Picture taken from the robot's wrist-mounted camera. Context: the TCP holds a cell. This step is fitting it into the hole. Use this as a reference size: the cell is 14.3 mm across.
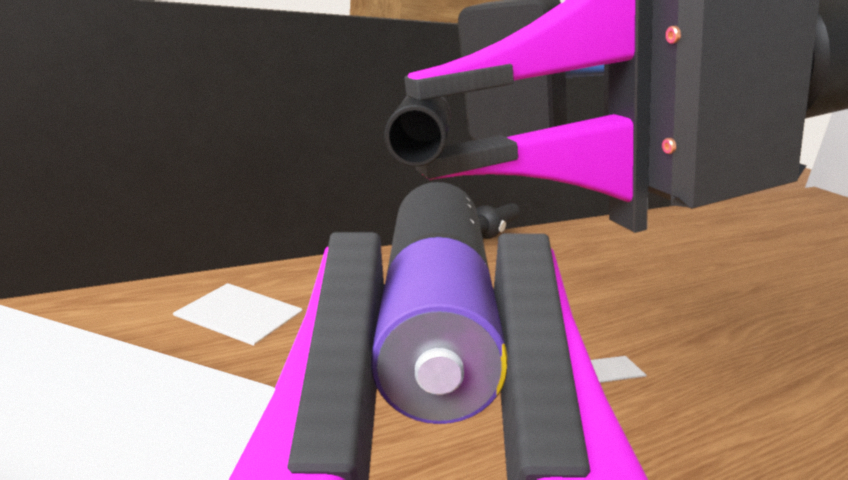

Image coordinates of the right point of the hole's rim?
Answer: [441, 137]
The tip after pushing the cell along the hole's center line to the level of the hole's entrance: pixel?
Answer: [452, 141]
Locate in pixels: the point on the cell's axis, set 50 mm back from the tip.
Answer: [439, 368]
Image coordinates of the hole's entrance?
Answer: [415, 136]
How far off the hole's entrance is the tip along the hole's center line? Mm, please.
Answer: Can't tell exactly when looking along the axis: roughly 56 to 75 mm. A look from the side would help.
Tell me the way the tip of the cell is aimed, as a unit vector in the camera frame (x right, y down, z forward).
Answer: [0.01, -0.34, 0.94]
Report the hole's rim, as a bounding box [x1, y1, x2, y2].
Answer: [389, 110, 441, 162]
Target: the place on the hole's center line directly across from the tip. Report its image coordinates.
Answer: [379, 213]
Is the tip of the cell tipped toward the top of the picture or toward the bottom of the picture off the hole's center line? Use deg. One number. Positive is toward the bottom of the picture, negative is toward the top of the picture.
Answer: 1.0
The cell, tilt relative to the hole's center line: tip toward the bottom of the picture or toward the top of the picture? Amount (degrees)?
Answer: down, 1.0°
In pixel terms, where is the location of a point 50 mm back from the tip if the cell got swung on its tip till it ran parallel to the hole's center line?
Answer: [409, 374]
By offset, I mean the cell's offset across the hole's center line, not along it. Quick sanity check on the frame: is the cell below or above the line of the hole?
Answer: Below
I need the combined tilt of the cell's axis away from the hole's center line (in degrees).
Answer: 3.7°
